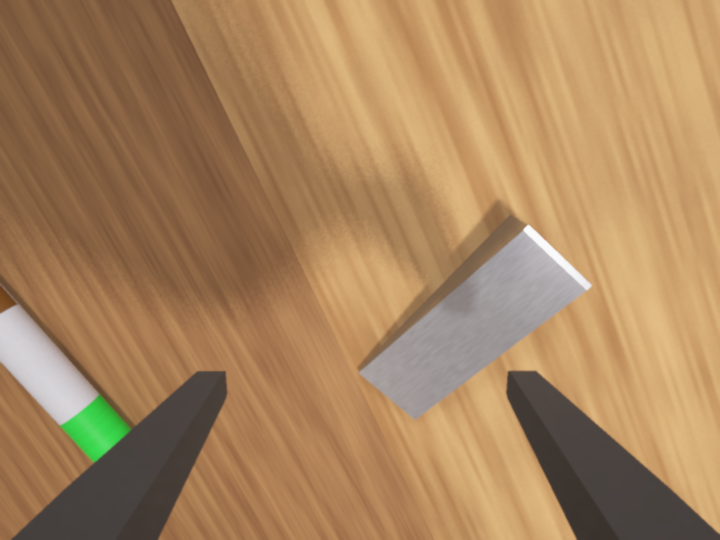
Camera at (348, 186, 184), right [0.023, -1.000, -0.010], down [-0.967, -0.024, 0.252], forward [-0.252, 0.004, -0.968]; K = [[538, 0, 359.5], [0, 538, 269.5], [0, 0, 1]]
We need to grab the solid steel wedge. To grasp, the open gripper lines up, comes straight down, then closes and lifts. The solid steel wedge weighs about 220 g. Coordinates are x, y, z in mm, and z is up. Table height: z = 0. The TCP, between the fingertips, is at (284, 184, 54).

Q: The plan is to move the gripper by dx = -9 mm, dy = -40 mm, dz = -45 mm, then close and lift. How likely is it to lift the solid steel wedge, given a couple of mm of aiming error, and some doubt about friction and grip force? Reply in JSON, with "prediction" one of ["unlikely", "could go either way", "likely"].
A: {"prediction": "unlikely"}

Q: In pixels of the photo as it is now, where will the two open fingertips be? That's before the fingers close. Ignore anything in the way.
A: (373, 351) and (586, 351)

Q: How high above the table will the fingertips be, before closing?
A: 9 mm

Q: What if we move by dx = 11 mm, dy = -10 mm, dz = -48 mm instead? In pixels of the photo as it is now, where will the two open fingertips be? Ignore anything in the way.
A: (288, 290) and (502, 290)

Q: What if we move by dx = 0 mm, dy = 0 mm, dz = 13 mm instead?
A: (213, 405) and (520, 406)

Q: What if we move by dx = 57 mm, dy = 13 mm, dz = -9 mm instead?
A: (175, 158) and (466, 156)

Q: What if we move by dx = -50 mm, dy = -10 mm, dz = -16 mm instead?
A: (275, 503) and (510, 503)

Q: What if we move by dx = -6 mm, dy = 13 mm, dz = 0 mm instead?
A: (180, 399) and (457, 399)
